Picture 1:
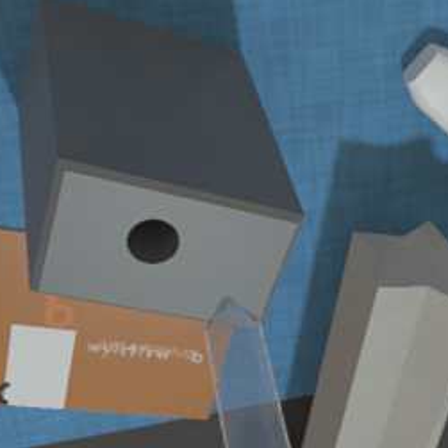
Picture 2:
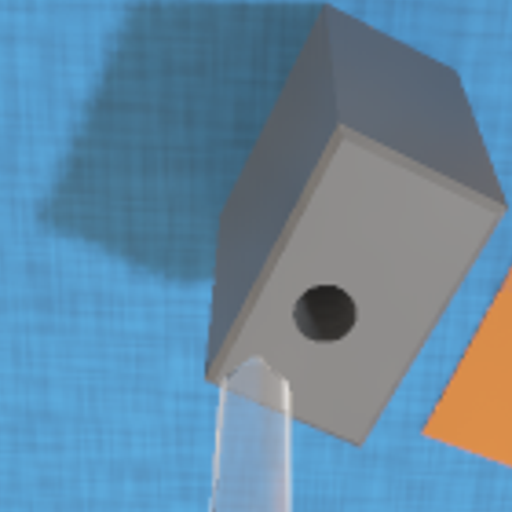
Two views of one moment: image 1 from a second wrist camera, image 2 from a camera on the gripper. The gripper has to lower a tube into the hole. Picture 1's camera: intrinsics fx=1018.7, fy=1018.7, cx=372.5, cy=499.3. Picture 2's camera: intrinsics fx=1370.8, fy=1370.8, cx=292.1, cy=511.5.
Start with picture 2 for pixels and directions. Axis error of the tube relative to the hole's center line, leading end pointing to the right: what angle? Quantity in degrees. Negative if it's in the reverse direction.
0

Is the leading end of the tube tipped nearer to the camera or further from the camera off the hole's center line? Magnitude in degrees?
Nearer, 2°

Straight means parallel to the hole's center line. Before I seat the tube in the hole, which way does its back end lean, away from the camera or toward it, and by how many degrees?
Away from the camera, by 2 degrees.

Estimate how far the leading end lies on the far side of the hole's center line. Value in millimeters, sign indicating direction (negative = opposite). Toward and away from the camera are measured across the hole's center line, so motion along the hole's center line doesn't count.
-9.2
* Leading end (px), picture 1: [227, 301]
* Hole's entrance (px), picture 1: [153, 241]
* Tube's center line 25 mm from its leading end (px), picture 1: [251, 417]
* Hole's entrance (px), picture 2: [325, 314]
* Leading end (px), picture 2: [256, 363]
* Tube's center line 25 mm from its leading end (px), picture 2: [251, 483]
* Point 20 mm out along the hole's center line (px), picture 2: [329, 381]
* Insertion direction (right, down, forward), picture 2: [-0.01, -0.55, 0.83]
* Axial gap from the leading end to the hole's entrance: 32.5 mm
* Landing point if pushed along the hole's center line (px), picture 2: [259, 254]
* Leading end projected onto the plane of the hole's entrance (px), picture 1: [195, 184]

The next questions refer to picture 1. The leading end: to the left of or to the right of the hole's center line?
Right
